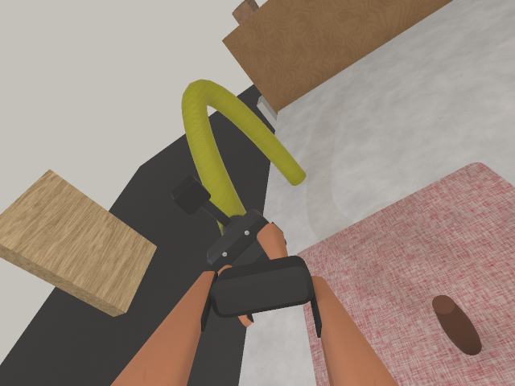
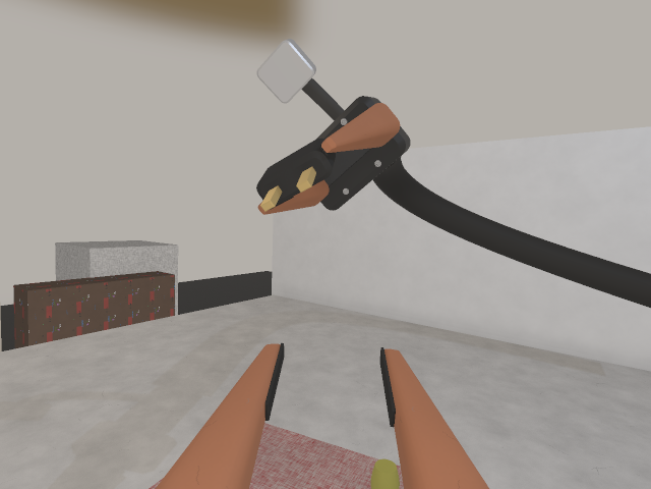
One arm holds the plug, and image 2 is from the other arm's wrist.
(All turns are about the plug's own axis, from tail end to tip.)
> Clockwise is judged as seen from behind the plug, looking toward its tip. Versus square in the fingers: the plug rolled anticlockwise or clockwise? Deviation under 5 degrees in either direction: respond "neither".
Anticlockwise

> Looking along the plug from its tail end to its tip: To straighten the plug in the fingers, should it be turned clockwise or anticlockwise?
Clockwise

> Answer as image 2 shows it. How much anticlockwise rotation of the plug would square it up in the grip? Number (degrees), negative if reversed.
13.7

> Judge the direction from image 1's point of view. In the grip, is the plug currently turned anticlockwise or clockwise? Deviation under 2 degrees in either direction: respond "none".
Anticlockwise
